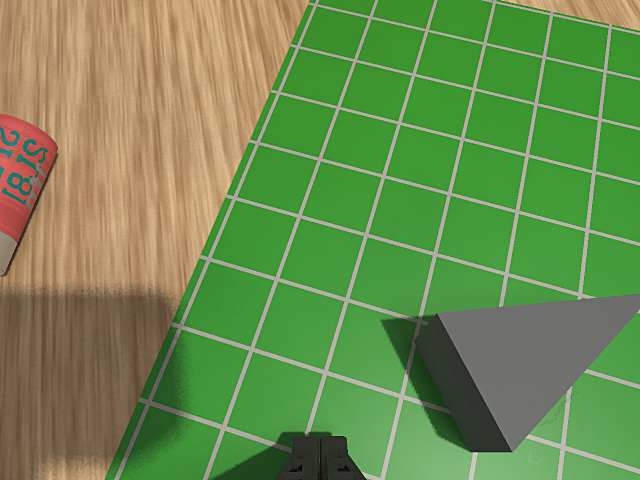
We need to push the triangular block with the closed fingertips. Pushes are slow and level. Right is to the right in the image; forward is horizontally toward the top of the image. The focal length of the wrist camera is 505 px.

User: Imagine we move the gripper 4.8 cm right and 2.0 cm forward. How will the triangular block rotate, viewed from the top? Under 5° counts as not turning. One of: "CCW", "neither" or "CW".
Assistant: neither
